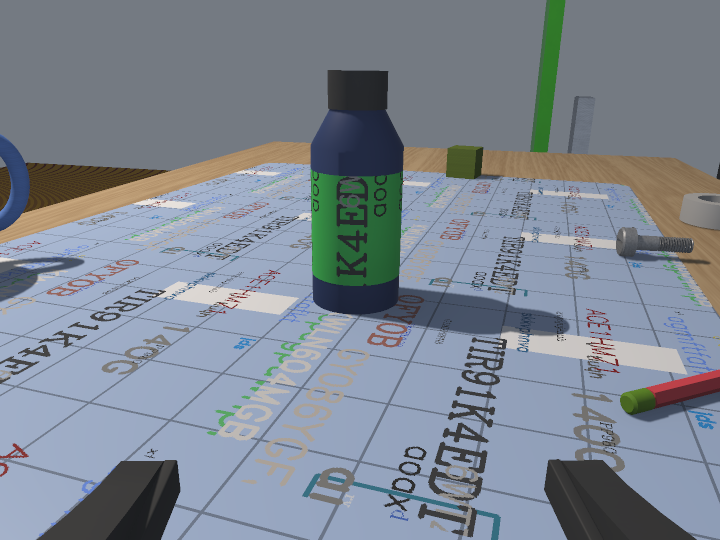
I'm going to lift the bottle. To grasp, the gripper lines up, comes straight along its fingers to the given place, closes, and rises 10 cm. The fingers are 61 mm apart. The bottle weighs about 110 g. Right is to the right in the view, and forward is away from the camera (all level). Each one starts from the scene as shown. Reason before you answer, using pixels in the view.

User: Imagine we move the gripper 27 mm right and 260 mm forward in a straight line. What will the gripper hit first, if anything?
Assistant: Path of the gripper's tip: (363, 473) to (405, 185)
Height above the table: 48 mm to 48 mm
After 181 mm, a finger hits the bottle at (334, 222).
Answer: The bottle

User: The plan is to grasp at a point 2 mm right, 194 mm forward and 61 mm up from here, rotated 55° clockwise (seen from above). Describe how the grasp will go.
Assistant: Open fingertips: (330, 76) and (412, 78)
Their height above the table: 110 mm
Way in: clear.
The fingers overlap it by 15 mm from their tips.
Width at the pads: 27 mm
Once gripped, the pads press on it head-on.
Weight: about 110 g
Center of mass: (356, 205)
The pads can hold that.
Answer: It's held firmly, and lifts cleanly.
